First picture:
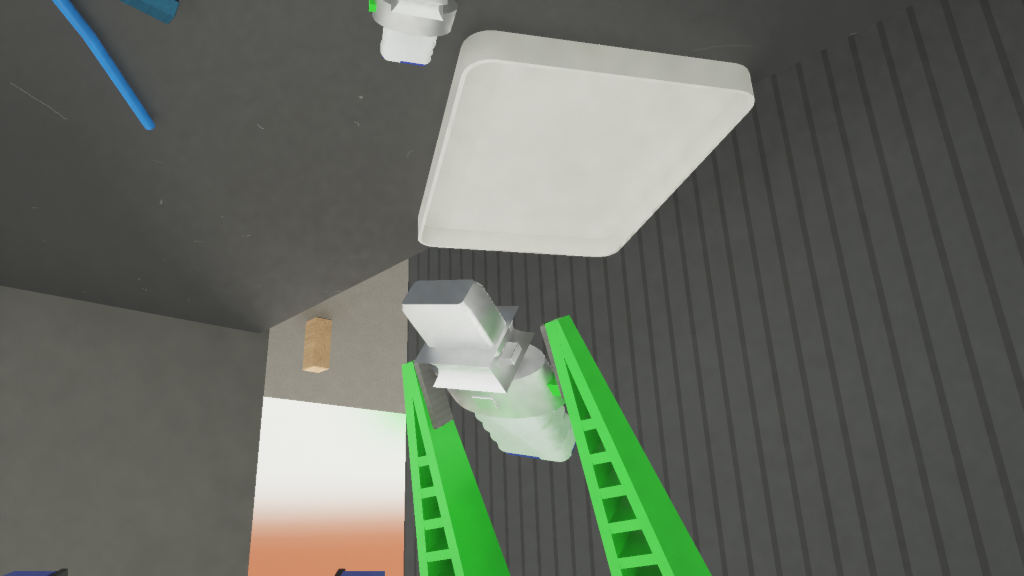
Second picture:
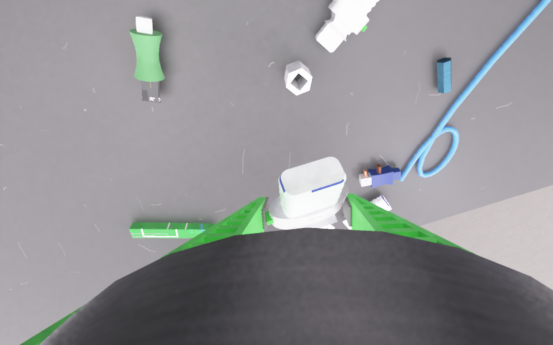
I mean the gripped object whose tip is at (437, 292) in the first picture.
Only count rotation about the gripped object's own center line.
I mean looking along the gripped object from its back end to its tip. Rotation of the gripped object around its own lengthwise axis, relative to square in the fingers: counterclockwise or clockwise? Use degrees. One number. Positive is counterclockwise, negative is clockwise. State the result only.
18.1

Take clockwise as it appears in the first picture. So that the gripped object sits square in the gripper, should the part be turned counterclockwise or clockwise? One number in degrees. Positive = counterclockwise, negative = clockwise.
18.1

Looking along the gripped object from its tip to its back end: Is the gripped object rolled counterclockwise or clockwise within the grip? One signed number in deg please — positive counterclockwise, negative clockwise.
-18.1

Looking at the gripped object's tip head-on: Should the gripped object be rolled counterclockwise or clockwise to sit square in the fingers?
Counterclockwise
